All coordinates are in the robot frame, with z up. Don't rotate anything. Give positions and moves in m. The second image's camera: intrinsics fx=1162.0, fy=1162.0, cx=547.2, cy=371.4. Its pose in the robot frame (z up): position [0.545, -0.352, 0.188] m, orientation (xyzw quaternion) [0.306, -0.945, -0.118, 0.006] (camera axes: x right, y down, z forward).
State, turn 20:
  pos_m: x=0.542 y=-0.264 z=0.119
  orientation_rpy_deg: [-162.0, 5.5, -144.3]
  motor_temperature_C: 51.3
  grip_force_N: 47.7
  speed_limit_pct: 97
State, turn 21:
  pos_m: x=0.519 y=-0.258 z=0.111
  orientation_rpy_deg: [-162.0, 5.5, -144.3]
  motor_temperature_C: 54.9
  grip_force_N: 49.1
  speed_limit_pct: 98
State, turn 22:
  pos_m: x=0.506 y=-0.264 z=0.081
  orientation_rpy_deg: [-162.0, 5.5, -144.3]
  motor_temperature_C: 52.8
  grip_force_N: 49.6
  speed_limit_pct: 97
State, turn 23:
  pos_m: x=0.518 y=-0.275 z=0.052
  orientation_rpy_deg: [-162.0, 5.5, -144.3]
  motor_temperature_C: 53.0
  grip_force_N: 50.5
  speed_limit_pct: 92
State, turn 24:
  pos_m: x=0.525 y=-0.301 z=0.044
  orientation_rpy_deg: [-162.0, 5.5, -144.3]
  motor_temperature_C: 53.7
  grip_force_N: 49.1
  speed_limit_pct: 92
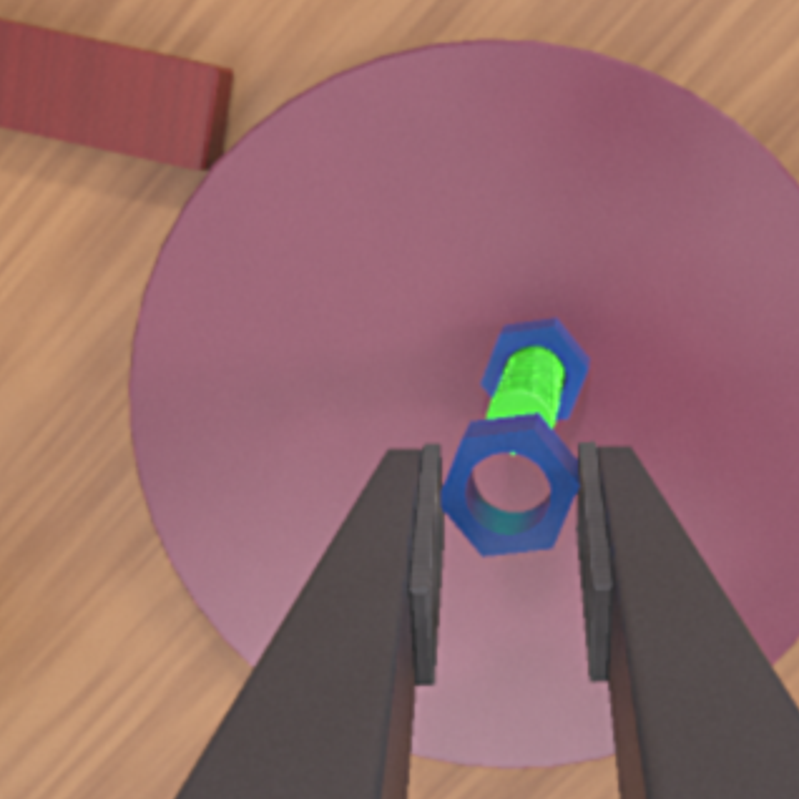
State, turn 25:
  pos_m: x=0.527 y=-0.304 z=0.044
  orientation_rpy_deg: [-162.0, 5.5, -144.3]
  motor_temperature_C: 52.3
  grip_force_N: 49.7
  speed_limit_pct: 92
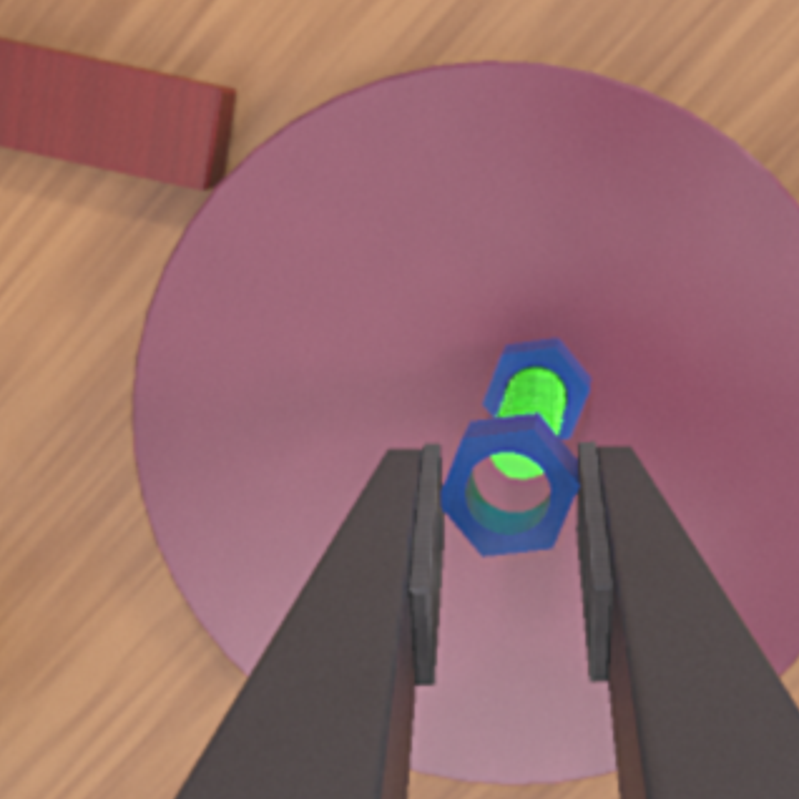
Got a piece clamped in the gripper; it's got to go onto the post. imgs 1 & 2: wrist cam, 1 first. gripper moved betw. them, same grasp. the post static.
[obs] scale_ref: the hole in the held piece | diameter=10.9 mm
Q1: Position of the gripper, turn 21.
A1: x=0.519 y=-0.258 z=0.111
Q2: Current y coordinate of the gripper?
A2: -0.304 m
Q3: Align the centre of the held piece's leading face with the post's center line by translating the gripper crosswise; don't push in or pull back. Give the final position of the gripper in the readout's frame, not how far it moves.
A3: x=0.527 y=-0.304 z=0.044
